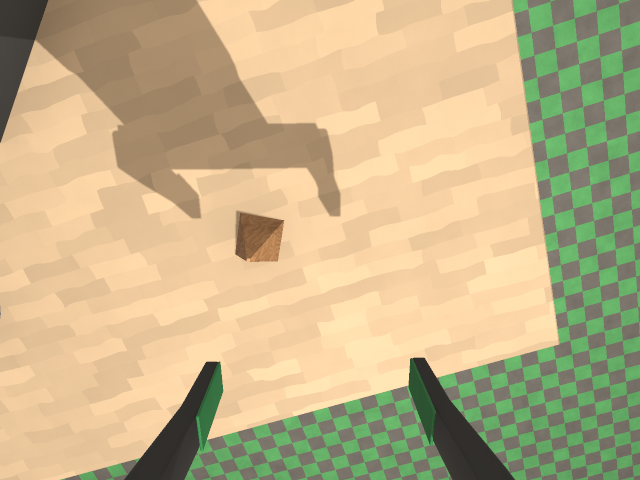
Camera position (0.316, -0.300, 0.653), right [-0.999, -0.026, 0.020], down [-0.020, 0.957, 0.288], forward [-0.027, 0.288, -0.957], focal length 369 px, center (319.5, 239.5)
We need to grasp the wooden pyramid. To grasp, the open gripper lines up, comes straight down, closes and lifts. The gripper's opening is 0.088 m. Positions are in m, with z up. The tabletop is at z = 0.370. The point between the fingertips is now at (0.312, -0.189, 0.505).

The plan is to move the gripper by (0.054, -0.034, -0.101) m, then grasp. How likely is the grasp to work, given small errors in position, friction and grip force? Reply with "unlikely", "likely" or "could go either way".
likely
